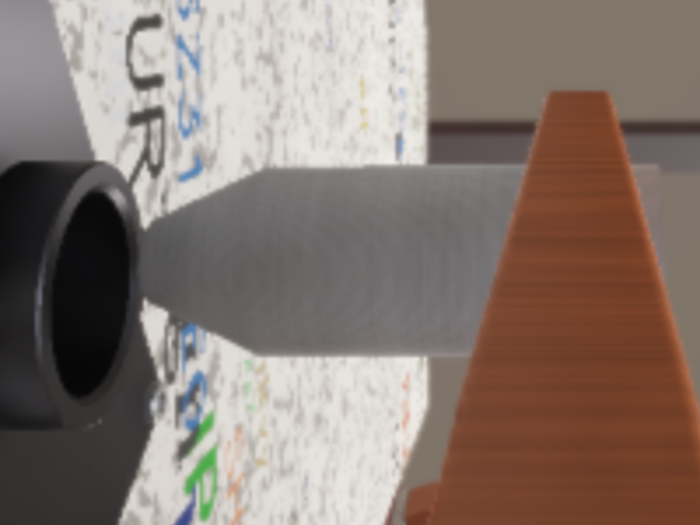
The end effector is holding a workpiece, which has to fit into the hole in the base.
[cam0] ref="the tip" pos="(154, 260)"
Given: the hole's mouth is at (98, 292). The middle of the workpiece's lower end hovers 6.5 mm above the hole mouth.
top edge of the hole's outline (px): (106, 190)
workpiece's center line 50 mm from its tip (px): (540, 259)
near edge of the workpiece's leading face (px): (139, 259)
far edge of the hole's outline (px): (135, 291)
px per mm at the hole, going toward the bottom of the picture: 8.0
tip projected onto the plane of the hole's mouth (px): (104, 260)
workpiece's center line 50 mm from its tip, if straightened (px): (540, 259)
